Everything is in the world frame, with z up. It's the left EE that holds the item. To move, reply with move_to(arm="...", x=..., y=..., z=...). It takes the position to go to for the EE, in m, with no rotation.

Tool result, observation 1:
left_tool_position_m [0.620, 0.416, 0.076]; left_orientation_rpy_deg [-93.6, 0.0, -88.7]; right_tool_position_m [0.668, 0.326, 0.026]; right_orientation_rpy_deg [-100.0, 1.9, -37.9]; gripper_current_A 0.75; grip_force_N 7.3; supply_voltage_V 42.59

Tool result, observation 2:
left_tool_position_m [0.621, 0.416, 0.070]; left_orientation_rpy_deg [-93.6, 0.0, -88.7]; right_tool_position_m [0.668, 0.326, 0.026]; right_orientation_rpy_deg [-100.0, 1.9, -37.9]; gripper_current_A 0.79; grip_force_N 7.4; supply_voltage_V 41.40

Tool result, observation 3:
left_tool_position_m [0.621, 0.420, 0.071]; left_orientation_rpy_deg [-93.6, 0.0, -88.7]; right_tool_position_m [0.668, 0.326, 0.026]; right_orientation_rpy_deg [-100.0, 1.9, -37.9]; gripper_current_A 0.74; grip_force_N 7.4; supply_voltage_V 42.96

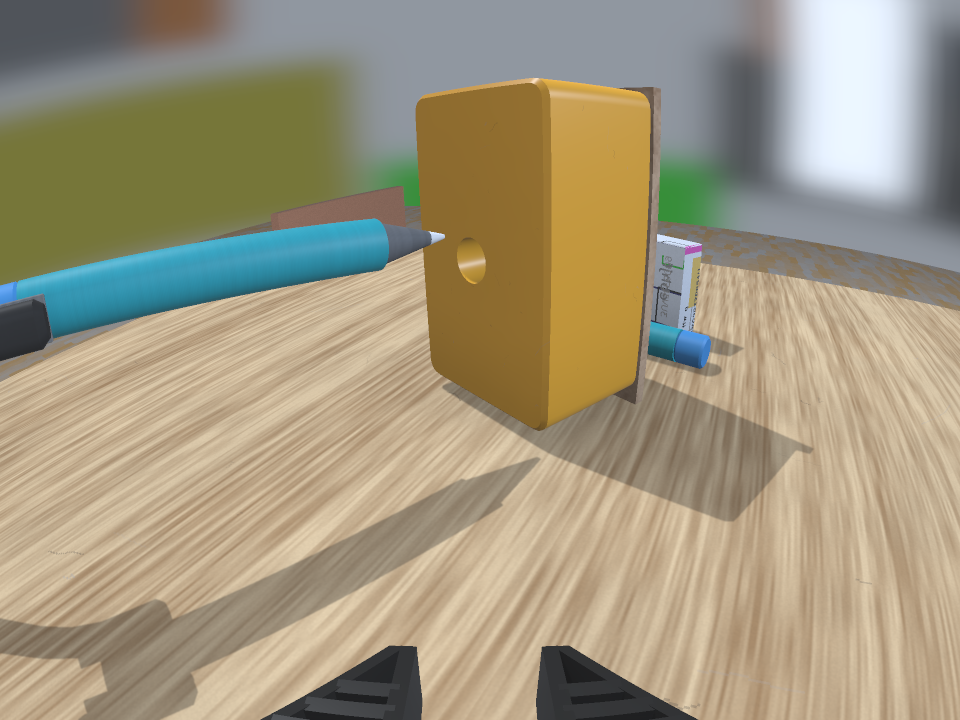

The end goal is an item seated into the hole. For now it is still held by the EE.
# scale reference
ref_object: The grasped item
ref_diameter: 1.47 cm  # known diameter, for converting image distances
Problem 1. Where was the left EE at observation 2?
[0.621, 0.416, 0.070]
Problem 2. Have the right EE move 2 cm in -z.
move_to(arm="right", x=0.668, y=0.326, z=0.006)
